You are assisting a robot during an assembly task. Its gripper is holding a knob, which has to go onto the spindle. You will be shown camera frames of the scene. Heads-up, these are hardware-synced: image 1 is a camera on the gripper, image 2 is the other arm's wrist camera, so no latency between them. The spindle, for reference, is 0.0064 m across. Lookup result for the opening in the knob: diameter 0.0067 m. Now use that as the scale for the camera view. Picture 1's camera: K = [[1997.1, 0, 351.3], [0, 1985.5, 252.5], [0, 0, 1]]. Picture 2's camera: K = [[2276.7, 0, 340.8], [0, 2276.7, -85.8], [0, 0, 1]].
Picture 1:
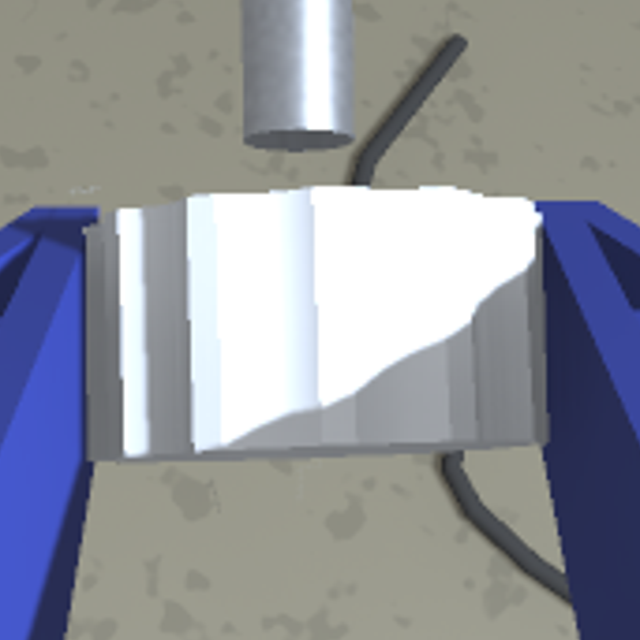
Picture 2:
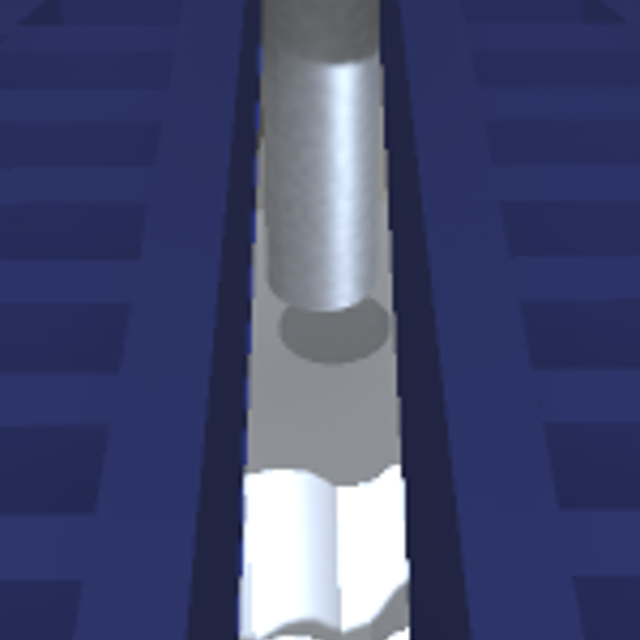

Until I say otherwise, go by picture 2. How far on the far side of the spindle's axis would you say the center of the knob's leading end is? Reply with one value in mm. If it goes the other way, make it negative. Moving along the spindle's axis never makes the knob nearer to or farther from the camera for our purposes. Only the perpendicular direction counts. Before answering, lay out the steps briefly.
Picture 2: leading end at (334, 325), spindle at (321, 275)
Picture 1: leading end at (313, 223), spindle at (298, 140)
Let g be the gap along the axis, d the offset away from picture 2's camera, and s the offset to the right in picture 2
s ≈ 0.8 mm
In picture 2 it looks 3.0 mm out along the axis: 0.78 g - 0.63 d = 3.0
In picture 1 it looks 4.8 mm out along the axis: 0.98 g + 0.2 d = 4.8
Solving: g = 4.7 mm, d = 1.0 mm
Answer: 1.0
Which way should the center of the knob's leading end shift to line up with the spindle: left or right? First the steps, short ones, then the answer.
Leading end at (334, 325), spindle at (321, 275)
Gap along the axis ≈ 4.7 mm
Pushed straight on, it lands at (334, 263)
Its miss has a component of 13.0 px right
Scale that way ≈ 17.16 px/mm
Offset = 13.0 / 17.16 = 0.8 mm
Answer: left
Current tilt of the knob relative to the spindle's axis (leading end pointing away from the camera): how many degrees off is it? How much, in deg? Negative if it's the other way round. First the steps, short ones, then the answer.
Leading end at (334, 325)
10 mm back along its center line: (338, 449)
If it were straight, that would be at (334, 452)
The difference has a component of 2.3 px farther from the camera
At about 11.35 px/mm, that's 2.3 / 11.35 = 0.2 mm
Its rear end leans asin(0.2 / 10) = 1° that way, so its leading end points closer to the camera
Answer: -1
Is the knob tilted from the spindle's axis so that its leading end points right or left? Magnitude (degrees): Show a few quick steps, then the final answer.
Leading end at (334, 325)
10 mm back along its center line: (338, 449)
If it were straight, that would be at (334, 452)
The difference has a component of 4.2 px right
At about 16.21 px/mm, that's 4.2 / 16.21 = 0.3 mm
Its rear end leans asin(0.3 / 10) = 2° that way, so its leading end points left
Answer: left, 2 degrees
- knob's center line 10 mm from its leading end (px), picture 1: (319, 396)
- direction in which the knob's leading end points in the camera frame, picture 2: [-0.02, -0.86, -0.51]
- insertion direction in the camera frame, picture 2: [0.00, -0.87, -0.50]
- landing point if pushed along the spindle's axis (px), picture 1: (312, 144)
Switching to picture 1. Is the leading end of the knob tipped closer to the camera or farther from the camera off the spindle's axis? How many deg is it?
closer, 1 degree
